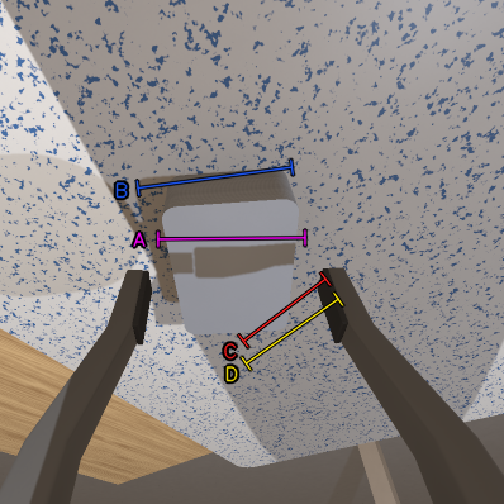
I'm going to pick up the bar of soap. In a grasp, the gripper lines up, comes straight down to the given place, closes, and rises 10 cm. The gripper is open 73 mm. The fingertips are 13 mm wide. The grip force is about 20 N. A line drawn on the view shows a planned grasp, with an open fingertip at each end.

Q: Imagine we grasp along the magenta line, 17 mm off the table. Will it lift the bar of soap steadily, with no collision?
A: Yes.
